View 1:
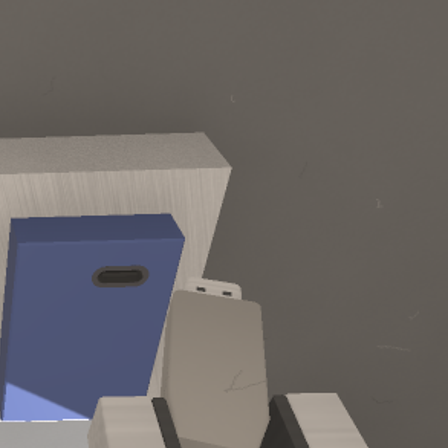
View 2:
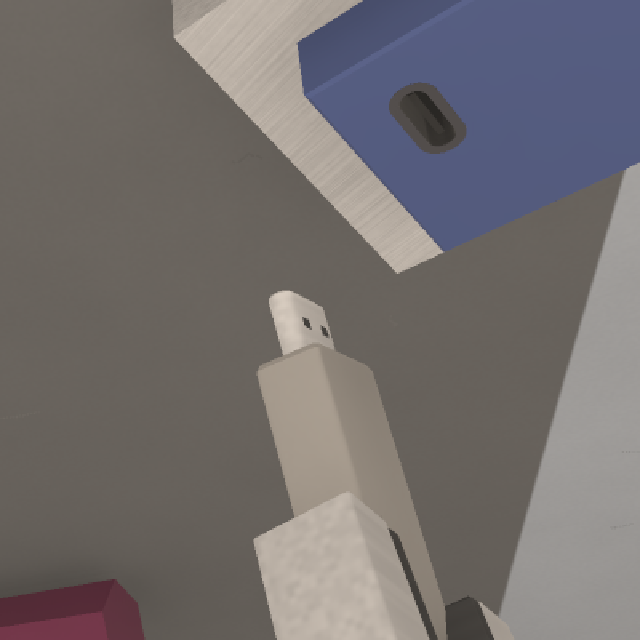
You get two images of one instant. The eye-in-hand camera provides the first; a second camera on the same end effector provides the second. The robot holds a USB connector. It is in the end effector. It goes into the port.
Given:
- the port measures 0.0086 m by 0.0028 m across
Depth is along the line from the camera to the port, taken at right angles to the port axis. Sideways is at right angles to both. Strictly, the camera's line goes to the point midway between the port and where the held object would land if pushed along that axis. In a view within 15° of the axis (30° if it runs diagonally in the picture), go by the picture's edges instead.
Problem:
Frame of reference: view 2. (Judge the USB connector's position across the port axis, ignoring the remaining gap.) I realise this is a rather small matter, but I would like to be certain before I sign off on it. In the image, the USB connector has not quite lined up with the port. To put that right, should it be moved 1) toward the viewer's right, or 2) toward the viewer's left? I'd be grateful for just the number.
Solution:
1
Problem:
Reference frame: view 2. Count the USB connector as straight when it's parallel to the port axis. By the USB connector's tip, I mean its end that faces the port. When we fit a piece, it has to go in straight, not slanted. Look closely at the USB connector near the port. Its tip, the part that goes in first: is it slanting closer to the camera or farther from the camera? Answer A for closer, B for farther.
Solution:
A
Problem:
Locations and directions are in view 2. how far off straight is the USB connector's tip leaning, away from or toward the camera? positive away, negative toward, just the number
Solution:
-18°
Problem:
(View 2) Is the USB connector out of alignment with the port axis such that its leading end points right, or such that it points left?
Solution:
Left
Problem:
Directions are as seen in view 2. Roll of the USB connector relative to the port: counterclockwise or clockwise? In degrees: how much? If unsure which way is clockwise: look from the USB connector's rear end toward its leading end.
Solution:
Clockwise, 1°
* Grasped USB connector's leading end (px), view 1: [212, 286]
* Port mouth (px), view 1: [120, 276]
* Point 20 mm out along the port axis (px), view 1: [150, 344]
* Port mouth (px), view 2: [427, 119]
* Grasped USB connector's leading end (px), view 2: [295, 302]
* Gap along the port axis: 22.3 mm
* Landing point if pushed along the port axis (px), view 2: [279, 150]
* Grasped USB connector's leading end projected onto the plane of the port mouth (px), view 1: [168, 213]
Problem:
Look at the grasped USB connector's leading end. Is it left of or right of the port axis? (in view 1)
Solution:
Right
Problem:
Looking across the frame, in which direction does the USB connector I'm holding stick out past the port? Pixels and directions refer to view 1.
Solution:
To the right.
